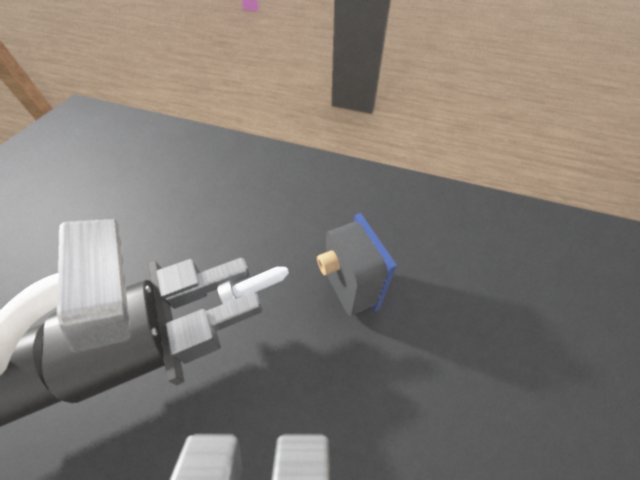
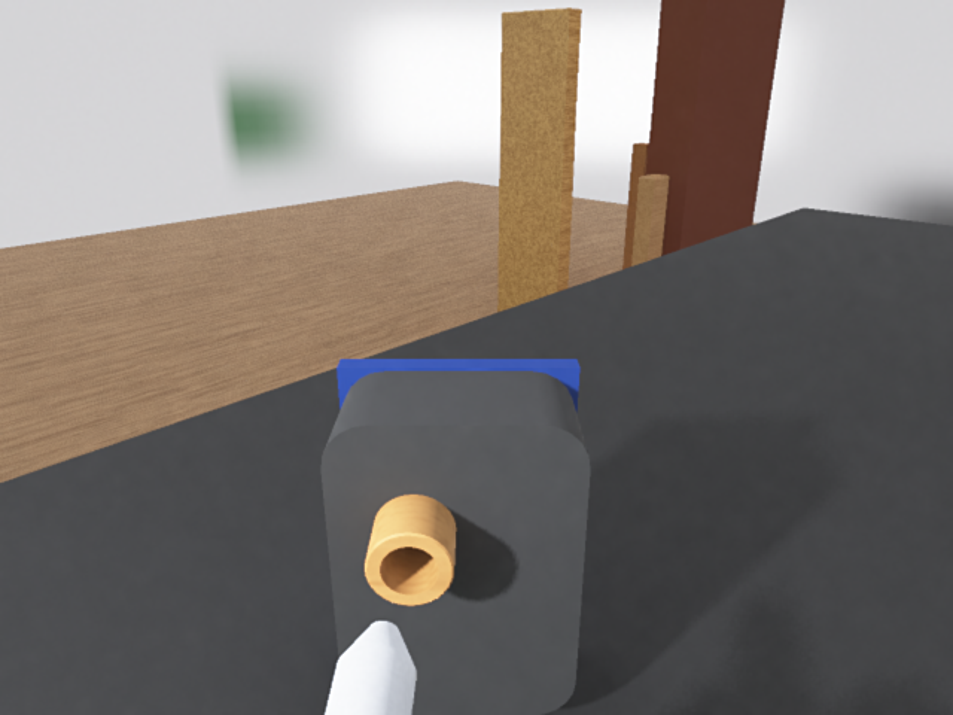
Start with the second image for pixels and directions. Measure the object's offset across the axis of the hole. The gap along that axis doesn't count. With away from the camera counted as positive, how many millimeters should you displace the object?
12 mm

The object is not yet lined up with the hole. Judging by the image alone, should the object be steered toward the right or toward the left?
Toward the right

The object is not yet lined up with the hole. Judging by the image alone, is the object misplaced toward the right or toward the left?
Toward the left

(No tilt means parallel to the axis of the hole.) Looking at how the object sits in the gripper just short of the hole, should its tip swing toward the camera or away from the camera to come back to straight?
Its tip should swing 9.3° away from the camera.
